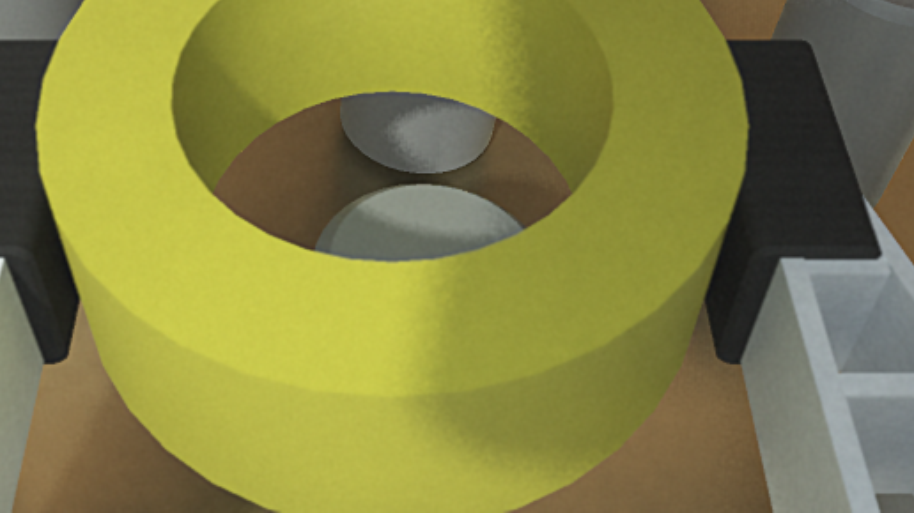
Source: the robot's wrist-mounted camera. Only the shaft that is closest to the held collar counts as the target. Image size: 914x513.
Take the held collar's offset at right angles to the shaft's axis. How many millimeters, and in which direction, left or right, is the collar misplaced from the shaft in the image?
4.5 mm, left
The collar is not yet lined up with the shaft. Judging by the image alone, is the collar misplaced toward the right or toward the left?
Toward the left
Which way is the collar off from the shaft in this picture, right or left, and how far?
Left, 4.5 mm
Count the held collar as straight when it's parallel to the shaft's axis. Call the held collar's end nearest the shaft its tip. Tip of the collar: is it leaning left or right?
Right.
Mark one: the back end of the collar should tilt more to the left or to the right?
right
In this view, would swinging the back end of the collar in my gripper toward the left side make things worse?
Yes
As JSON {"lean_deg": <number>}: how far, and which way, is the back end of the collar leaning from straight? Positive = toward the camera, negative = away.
{"lean_deg": 5}
